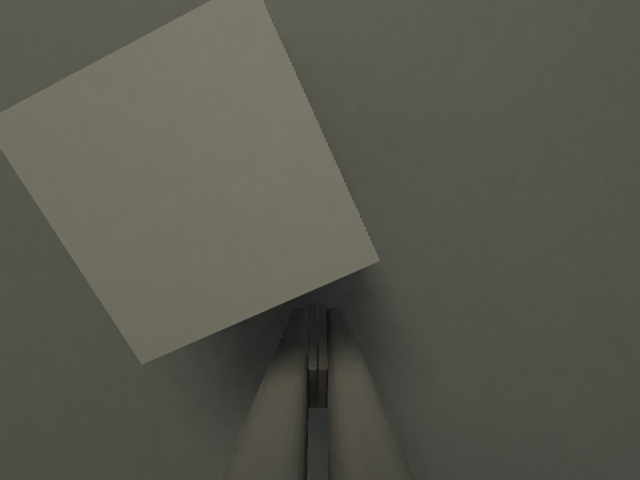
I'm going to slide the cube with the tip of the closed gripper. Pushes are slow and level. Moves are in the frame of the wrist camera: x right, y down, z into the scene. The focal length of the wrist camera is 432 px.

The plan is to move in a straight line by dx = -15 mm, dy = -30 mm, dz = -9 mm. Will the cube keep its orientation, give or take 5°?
Yes
